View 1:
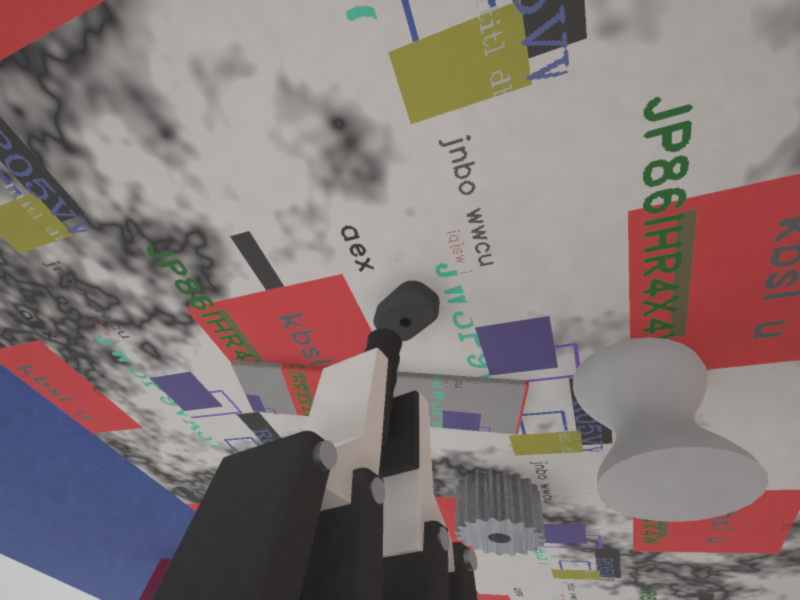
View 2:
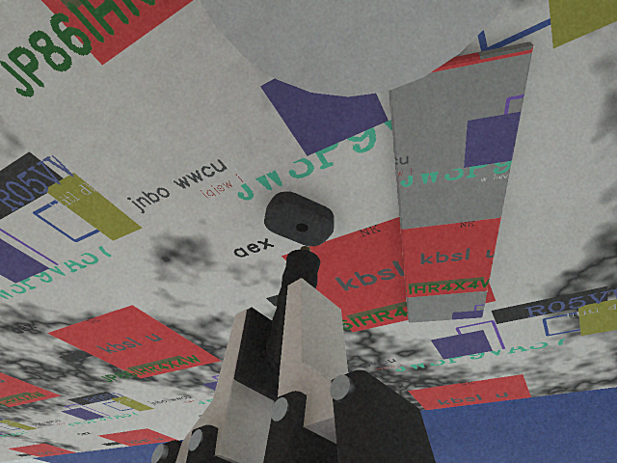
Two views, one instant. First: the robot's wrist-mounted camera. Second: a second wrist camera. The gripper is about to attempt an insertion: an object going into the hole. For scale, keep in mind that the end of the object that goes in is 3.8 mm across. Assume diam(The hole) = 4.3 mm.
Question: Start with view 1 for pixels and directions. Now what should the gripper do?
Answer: Tilt the object's tail end 5 degrees away from the camera, pivoting on its tip. Shift the object 5.6 mm right and 1.5 mm towards the camera. Then slide it straight in.
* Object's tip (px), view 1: [386, 332]
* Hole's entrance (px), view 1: [405, 322]
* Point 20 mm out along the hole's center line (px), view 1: [397, 366]
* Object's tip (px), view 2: [305, 249]
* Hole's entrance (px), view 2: [301, 227]
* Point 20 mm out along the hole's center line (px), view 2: [298, 274]
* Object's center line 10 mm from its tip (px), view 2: [301, 272]
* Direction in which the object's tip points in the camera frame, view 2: [0.14, -0.71, 0.69]
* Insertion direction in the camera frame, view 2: [0.05, -0.73, 0.68]
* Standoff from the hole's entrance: 5.1 mm
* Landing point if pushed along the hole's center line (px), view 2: [306, 238]
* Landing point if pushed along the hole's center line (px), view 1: [389, 322]
